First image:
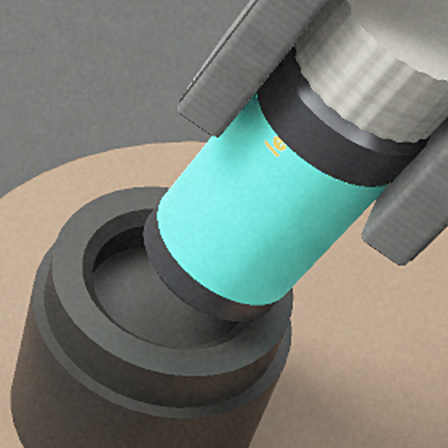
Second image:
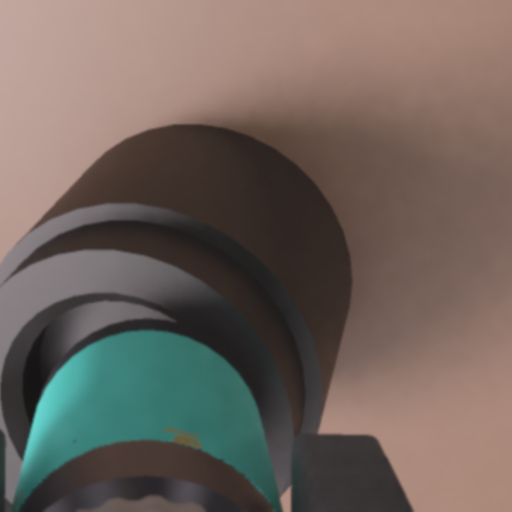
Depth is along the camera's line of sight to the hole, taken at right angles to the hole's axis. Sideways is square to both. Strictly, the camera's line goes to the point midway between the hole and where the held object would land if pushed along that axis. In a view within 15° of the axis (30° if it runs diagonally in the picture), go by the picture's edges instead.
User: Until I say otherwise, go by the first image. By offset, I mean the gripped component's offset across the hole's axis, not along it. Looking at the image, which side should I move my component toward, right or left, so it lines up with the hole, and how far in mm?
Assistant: Left, 4 mm
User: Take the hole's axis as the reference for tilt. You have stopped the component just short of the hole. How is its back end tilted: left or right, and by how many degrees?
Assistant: Right, 17°
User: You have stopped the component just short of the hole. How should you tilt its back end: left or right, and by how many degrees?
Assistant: Left, 17°
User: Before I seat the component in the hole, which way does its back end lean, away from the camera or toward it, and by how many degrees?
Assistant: Away from the camera, by 9 degrees.
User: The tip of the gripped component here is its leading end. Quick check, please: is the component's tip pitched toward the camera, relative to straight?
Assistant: Yes
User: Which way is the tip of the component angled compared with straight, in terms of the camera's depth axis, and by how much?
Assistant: Toward the camera, 9°
